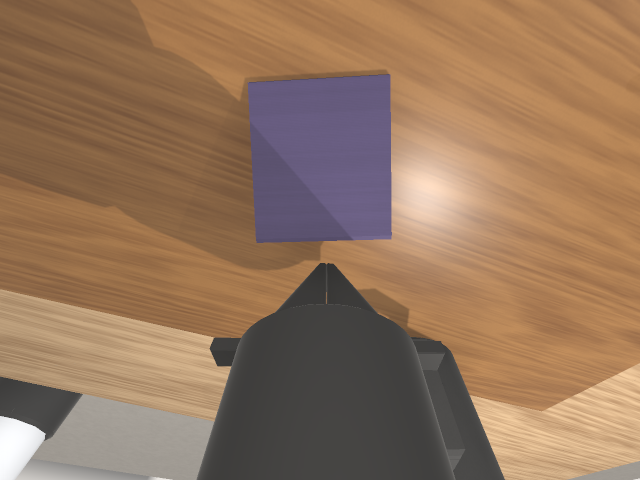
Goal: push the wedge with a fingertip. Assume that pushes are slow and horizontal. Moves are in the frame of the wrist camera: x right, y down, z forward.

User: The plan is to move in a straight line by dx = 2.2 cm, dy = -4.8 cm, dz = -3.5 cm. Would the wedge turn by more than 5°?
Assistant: Yes.

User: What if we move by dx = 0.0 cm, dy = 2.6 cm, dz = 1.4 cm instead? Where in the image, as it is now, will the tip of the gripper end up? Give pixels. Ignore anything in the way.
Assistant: (325, 312)
